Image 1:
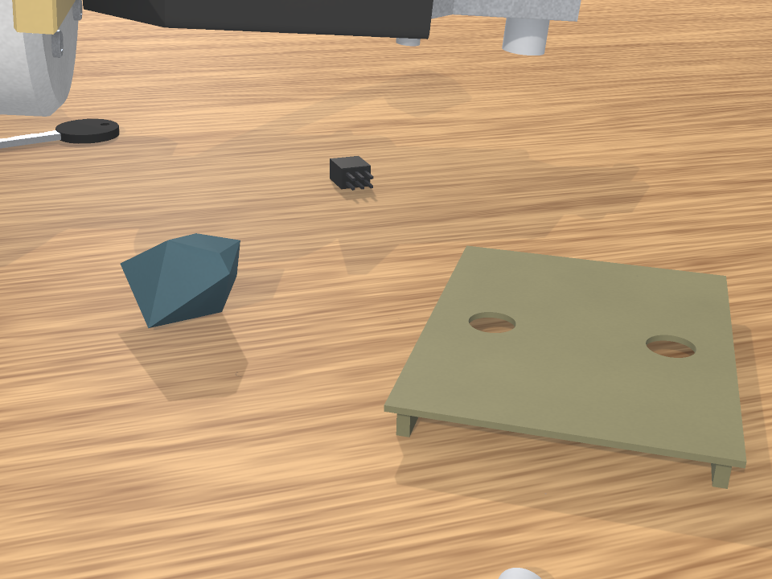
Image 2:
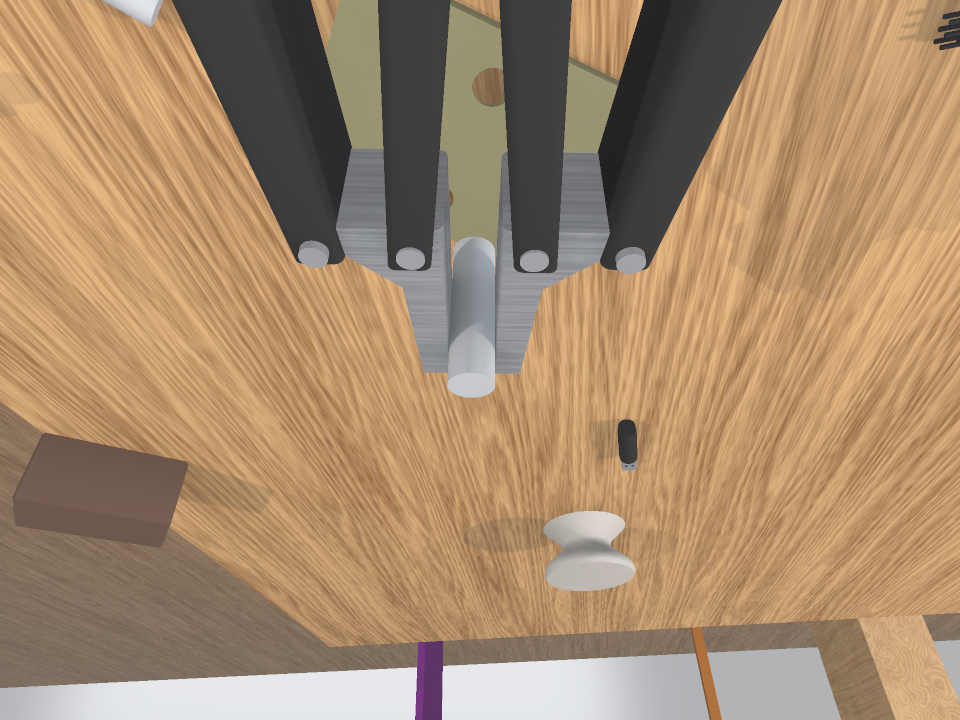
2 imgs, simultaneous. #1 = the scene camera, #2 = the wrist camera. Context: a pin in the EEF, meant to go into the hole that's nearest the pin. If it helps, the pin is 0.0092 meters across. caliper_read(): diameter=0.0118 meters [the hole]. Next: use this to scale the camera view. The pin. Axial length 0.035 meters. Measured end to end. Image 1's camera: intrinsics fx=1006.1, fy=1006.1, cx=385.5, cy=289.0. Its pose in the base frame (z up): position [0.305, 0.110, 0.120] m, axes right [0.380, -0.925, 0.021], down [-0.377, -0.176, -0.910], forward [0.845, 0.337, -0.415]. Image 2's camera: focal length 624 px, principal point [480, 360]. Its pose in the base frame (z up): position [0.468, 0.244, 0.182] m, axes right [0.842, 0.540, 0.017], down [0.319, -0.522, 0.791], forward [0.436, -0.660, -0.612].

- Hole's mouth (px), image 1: [492, 322]
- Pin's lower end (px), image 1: [523, 50]
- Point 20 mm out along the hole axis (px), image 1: [497, 247]
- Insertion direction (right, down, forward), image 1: [-0.02, 0.91, 0.42]
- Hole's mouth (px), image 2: [492, 87]
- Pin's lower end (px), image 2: [474, 251]
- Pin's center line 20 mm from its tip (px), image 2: [472, 323]
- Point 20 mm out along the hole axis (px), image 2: [494, 126]
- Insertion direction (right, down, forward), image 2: [-0.02, -0.79, 0.61]
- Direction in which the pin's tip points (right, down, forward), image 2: [0.01, -0.83, 0.55]
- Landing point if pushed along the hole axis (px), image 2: [471, 89]
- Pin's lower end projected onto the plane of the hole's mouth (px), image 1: [501, 333]

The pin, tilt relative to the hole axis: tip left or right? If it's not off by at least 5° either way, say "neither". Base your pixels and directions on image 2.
neither

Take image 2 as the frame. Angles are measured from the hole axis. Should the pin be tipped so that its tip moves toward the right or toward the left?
Its tip should move toward the left.

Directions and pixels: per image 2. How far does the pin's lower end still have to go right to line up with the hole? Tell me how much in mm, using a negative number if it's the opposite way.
6.1

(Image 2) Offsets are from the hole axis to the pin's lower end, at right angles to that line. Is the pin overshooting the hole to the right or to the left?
left

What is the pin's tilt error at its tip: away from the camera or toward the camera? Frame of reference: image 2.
The tip is off by 4.0° toward the camera.

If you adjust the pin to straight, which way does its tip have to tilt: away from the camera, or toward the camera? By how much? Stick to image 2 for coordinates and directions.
Away from the camera, 4.0 degrees

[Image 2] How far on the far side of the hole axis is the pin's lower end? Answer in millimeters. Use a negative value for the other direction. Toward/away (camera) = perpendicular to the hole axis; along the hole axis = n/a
0.4

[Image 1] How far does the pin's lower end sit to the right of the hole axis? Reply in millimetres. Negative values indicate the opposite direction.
2.4

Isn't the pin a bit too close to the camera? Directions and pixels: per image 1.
Yes
